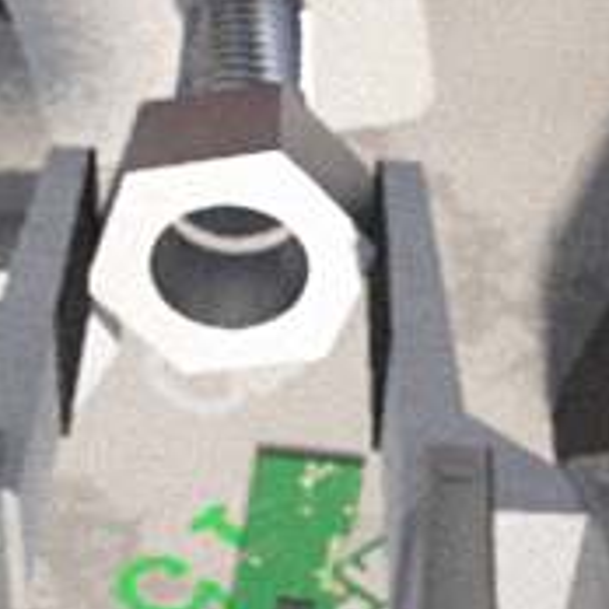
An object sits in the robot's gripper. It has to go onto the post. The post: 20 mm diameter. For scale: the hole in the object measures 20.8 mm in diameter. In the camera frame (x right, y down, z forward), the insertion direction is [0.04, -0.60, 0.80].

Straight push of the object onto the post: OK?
Yes. It's lined up and straight, so guide it straight on.
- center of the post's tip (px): (234, 185)
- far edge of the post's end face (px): (230, 238)
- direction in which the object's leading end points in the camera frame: [0.04, -0.60, 0.80]
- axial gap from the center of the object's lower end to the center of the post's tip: 1.1 mm
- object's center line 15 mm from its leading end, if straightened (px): (230, 259)
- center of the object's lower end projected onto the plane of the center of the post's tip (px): (235, 185)
